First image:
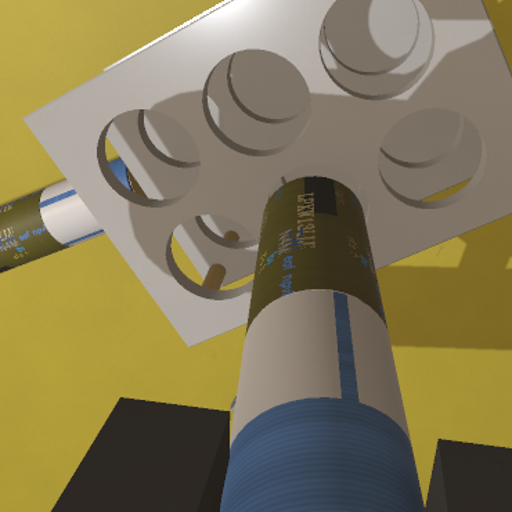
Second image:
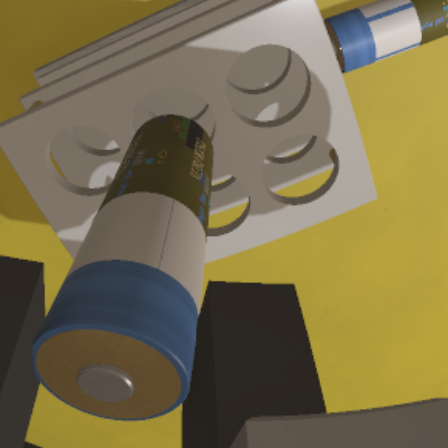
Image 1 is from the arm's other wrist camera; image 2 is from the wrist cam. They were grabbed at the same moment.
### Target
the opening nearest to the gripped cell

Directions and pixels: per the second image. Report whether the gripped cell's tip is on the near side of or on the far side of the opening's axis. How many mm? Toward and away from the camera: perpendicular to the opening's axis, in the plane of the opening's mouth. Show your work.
The second image: tip at (172, 152), opening at (172, 127)
The first image: tip at (313, 221), opening at (317, 212)
Let g be the gap along the axis, d the offset away from the second image's camera, and s the offset to the right in the second image
s ≈ 0.4 mm
In the second image it looks 6.5 mm out along the axis: 0.42 g + 0.91 d = 6.5
In the first image it looks 2.1 mm out along the axis: 0.43 g - 0.9 d + 0.08 s = 2.1
Solving: g = 10.1 mm, d = 2.5 mm
Final answer: Far side, 2.5 mm
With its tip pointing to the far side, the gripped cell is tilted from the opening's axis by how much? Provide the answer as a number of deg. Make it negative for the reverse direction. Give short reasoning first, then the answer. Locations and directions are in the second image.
If it were straight, the gripped cell would be seen about 28° from end-on
It's seen about 26° from end-on
Its tail end leans 28 - 26 = 2° to the near side, so its tip points to the far side
Final answer: 2
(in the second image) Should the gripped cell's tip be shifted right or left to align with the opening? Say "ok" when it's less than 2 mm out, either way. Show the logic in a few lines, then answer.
Tip at (172, 152), opening at (172, 127)
Gap along the axis ≈ 10.0 mm
Pushed straight in, it lands at (173, 135)
Its miss has a component of 1.4 px right
Scale that way ≈ 3.7 px/mm
Offset = 1.4 / 3.7 = 0.4 mm
Final answer: ok
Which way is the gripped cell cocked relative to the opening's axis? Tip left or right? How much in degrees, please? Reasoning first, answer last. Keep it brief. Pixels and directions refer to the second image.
Tip at (172, 152)
50 mm back along its center line: (136, 283)
If it were straight, that would be at (158, 295)
The difference has a component of 23.3 px left
At about 6.26 px/mm, that's 23.3 / 6.26 = 3.7 mm
Its tail end leans asin(3.7 / 50) = 4° that way, so its tip points right
Final answer: Right, 4°
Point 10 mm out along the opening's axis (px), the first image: (315, 232)
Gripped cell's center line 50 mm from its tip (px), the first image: (319, 415)
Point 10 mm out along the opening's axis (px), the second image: (171, 143)
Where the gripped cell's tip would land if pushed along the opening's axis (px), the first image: (316, 201)
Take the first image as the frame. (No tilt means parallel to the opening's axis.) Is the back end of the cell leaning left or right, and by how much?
Right, 4°
